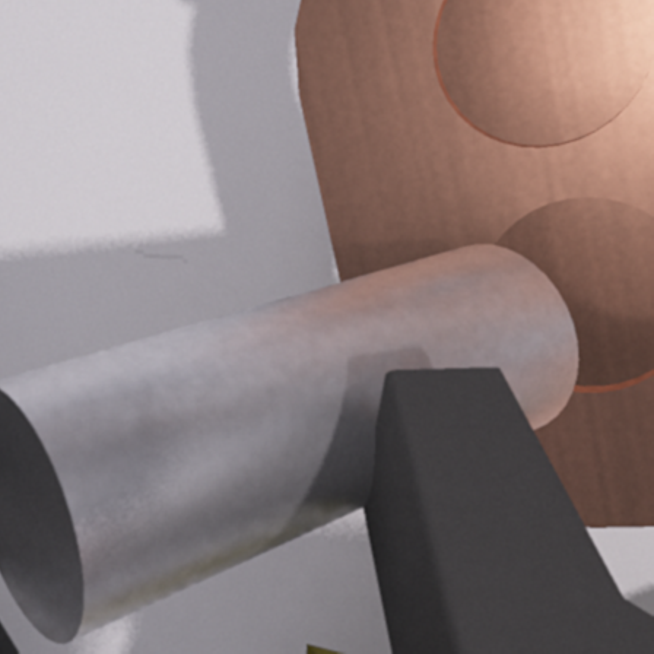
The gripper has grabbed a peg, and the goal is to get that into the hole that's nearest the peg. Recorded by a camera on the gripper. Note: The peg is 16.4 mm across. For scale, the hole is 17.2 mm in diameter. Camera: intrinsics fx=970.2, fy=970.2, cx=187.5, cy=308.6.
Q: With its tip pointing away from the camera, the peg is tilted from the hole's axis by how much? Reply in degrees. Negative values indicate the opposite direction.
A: -12
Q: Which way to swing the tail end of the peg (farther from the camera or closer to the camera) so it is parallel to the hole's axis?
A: Closer
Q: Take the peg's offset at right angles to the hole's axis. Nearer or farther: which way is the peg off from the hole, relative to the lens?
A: Farther
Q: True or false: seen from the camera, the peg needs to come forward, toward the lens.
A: True
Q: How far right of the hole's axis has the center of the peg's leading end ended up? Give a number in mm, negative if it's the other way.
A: -5.4
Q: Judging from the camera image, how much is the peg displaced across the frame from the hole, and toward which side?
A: 5.4 mm toward the left
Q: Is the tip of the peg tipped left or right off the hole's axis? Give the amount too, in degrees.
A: Right, 28°
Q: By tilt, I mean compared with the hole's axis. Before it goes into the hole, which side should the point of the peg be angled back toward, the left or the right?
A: It should be angled back toward the left.
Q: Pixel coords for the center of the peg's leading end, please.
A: (492,339)
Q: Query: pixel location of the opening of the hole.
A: (584,297)
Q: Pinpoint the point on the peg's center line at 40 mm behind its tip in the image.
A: (76,492)
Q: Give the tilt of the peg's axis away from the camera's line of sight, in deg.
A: 42°
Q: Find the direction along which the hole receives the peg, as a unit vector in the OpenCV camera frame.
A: [0.43, -0.27, 0.86]
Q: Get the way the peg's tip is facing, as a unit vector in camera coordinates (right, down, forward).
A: [0.82, -0.23, 0.52]
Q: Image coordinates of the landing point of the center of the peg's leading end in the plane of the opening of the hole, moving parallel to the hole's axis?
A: (500,324)
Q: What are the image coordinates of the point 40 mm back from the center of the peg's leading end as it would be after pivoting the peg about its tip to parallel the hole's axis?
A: (362,580)
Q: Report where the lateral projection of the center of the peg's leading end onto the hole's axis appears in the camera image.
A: (580,311)
